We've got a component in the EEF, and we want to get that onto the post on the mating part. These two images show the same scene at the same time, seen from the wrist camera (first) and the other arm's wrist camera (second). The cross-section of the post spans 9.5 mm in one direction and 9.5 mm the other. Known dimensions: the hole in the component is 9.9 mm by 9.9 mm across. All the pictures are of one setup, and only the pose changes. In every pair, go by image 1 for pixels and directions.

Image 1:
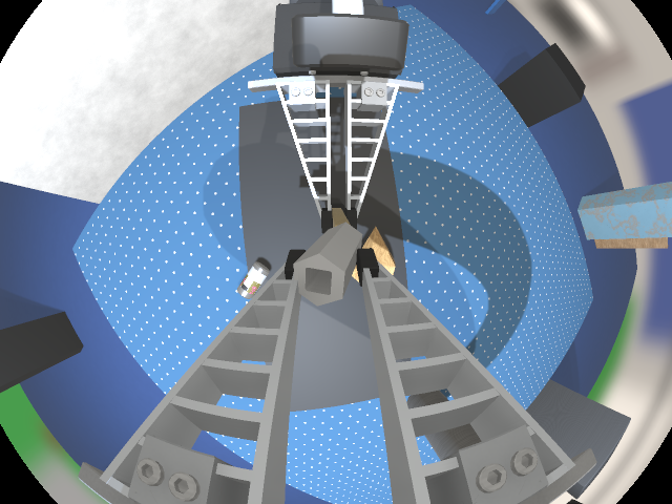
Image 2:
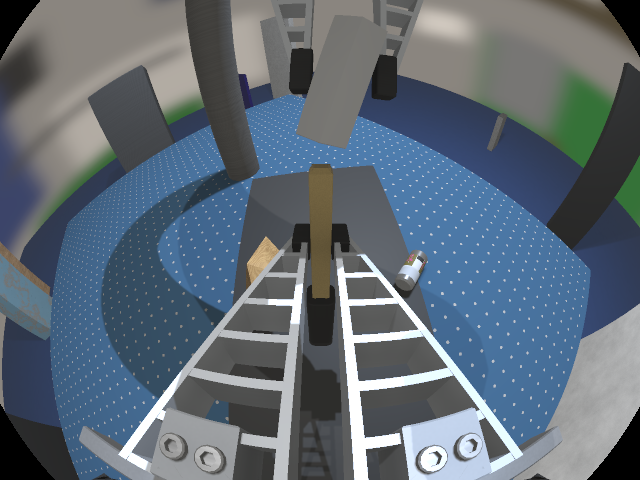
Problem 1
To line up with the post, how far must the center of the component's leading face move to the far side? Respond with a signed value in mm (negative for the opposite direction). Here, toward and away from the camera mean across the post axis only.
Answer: -1.3
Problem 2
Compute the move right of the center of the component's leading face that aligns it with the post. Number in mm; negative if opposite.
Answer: +0.8
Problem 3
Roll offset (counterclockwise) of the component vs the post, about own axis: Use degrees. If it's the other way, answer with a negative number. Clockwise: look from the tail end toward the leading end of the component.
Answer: -5
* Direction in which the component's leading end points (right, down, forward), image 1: [0.23, -0.31, 0.92]

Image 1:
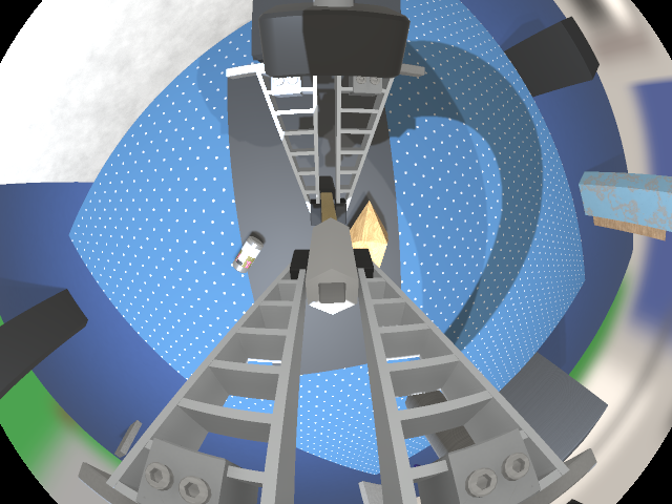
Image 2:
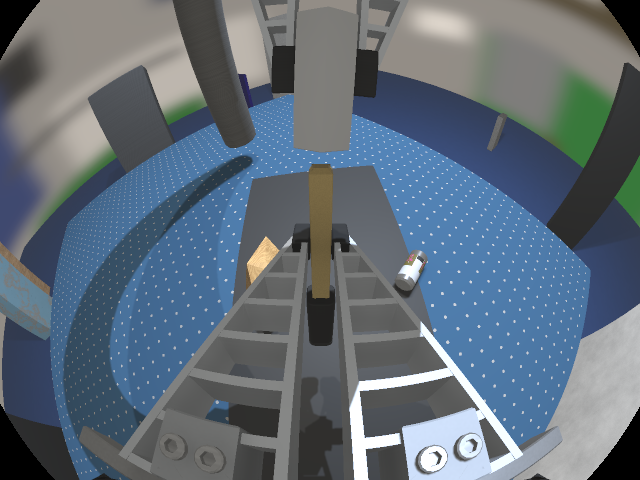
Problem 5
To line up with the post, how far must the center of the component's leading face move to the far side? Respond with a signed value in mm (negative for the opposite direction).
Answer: +4.1
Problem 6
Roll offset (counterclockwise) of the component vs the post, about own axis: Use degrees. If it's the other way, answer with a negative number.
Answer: 0
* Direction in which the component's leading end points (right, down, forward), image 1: [-0.03, -0.46, 0.89]
